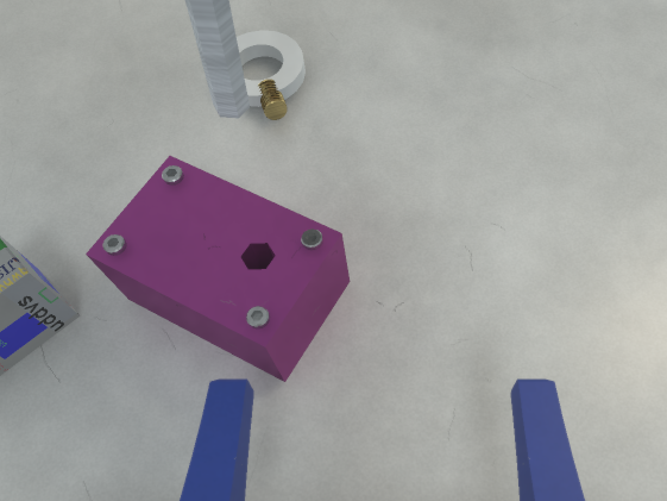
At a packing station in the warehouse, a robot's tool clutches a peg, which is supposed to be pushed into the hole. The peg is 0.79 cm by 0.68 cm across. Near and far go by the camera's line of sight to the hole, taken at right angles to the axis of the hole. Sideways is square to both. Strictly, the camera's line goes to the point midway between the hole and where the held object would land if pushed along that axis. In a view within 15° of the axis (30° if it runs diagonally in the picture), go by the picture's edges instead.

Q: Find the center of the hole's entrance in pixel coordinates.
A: (258, 256)

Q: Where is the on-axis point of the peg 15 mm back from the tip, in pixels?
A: (216, 42)

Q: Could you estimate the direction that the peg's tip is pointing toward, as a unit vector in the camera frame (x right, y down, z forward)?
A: [-0.05, 0.40, 0.91]

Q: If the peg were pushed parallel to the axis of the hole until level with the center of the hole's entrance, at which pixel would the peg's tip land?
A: (262, 193)

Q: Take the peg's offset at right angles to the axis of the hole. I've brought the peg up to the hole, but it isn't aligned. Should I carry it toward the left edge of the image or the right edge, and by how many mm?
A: The left edge, 6.8 mm

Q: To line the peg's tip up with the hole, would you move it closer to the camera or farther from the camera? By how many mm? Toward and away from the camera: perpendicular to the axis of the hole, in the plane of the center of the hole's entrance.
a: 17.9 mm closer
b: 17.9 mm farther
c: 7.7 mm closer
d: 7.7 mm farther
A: a

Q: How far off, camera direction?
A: 17.9 mm too far from the camera.

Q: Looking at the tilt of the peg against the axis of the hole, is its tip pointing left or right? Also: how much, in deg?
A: 5° left

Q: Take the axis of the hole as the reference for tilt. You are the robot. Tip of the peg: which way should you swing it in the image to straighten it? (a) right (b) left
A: a
